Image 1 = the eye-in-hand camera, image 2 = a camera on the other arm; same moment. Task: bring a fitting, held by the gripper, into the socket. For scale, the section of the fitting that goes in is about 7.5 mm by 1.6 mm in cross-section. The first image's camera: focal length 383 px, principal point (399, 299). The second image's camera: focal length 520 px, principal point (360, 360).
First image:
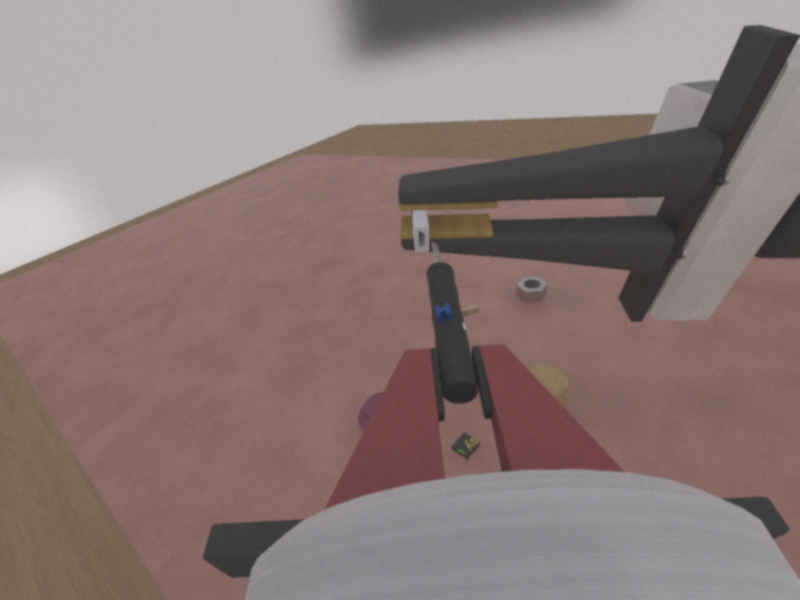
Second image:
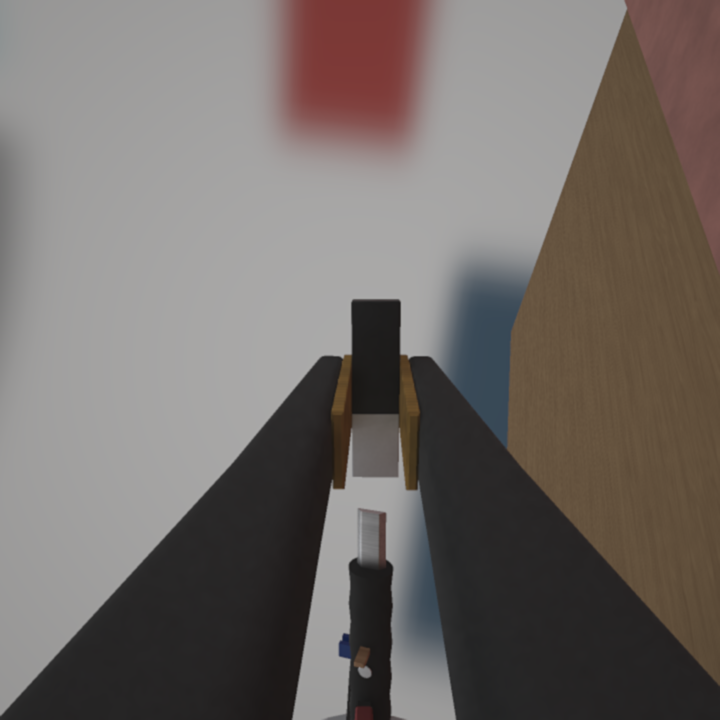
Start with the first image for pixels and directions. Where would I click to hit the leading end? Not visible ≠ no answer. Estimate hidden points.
(436, 249)
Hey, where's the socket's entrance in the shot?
(421, 239)
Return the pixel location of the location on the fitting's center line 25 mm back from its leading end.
(443, 293)
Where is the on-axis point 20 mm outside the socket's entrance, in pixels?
(425, 271)
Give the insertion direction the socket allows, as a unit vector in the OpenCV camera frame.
[-0.03, -0.68, 0.73]
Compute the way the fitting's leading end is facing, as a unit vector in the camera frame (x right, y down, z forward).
[-0.03, -0.68, 0.73]
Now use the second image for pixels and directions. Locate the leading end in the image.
(370, 511)
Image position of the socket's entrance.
(375, 472)
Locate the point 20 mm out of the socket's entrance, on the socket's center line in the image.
(374, 543)
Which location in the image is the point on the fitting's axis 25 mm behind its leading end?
(370, 600)
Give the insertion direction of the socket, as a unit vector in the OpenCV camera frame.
[0.00, -0.98, -0.21]
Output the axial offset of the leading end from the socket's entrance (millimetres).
8.1
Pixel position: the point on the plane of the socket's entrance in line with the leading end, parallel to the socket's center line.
(371, 480)
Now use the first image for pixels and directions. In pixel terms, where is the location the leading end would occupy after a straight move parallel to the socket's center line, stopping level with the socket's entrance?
(433, 236)
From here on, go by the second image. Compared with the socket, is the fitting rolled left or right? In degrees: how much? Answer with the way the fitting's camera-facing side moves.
16° left
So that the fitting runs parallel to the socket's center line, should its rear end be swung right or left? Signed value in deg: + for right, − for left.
0
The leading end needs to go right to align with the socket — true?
yes
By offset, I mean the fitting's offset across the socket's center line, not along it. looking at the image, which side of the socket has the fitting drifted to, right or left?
left
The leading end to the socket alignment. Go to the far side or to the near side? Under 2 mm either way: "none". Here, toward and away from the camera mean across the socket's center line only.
far side
